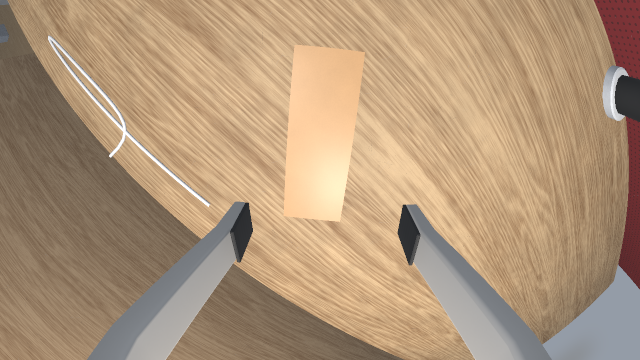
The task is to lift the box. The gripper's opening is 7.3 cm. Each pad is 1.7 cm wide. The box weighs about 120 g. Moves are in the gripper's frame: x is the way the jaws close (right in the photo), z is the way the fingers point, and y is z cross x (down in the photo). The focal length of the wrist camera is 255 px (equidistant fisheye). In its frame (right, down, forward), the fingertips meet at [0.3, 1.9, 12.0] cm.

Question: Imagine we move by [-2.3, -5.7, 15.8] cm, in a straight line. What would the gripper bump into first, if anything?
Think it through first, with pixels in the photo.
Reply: Path of the gripper's tip: [325, 219] to [304, 79]
Height above the table: 14.8 cm to -1.0 cm
After 11.5 cm, a finger hits the box at [353, 94].
Answer: The box
